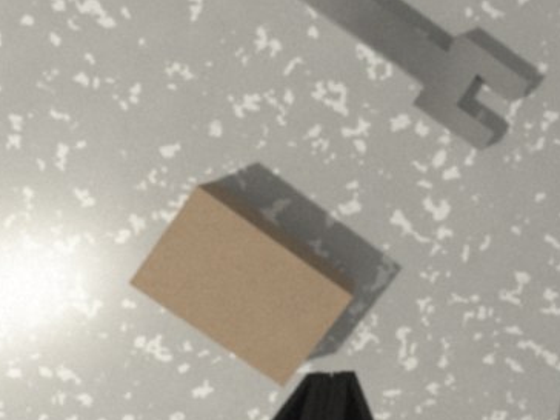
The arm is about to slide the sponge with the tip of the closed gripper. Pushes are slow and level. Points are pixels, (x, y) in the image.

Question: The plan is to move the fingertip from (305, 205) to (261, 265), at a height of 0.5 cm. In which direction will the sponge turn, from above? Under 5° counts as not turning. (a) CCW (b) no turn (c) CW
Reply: b
